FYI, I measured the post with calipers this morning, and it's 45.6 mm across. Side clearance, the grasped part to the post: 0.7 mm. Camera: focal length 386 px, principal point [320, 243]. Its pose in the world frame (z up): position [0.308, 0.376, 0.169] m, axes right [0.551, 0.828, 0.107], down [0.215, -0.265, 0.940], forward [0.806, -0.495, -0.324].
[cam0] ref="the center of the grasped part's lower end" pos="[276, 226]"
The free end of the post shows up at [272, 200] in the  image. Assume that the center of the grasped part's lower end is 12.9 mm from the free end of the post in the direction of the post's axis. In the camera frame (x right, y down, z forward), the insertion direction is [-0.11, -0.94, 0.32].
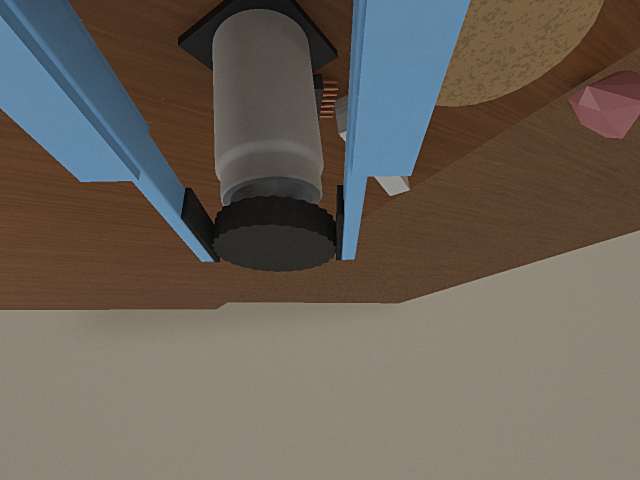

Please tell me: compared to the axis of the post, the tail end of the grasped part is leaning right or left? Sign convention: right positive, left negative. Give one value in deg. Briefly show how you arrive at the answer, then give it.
Leading end at [276, 226]
10 mm back along its center line: [275, 247]
If it were straight, that would be at [278, 247]
The difference has a component of 2.5 px left
At about 2.34 px/mm, that's 2.5 / 2.34 = 1.1 mm
Its tail end leans asin(1.1 / 10) = 6° that way, so its leading end points right
Answer: -6

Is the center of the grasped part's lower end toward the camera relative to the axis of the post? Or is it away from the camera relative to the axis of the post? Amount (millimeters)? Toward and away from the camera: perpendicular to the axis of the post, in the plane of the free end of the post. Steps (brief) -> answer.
Leading end at [276, 226], post at [272, 200]
Gap along the axis ≈ 12.9 mm
Pushed straight on, it lands at [274, 199]
Its miss has a component of 0.9 px toward the camera
Scale that way ≈ 0.97 px/mm
Offset = 0.9 / 0.97 = 0.9 mm
Answer: Toward, 0.9 mm

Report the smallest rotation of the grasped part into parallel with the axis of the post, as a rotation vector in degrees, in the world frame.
[-2, 7, 0]

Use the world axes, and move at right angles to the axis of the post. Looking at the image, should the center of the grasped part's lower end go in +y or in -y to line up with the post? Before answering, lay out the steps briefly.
Move right ≈ -0.8 mm, along [0.62, 0.78, 0.00]
Move away from the camera ≈ 0.9 mm, along [0.78, -0.62, 0.00]
y: -0.8 × 0.78 + 0.9 × -0.62 = -1.2 mm
Answer: -y

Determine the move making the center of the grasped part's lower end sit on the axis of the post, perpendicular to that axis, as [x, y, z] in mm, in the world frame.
[0.2, -1.2, 0.0]

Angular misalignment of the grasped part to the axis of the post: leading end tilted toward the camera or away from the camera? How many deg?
Away, 4°

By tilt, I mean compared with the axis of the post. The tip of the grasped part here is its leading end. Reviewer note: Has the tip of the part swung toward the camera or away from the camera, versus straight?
The tip has swung 4° away from the camera.

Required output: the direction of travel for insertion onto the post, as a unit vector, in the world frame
[0.00, 0.00, -1.00]
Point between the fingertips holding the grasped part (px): [278, 249]
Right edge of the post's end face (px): [320, 197]
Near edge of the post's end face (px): [270, 176]
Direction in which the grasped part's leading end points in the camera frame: [-0.01, -0.92, 0.40]
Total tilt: 7°
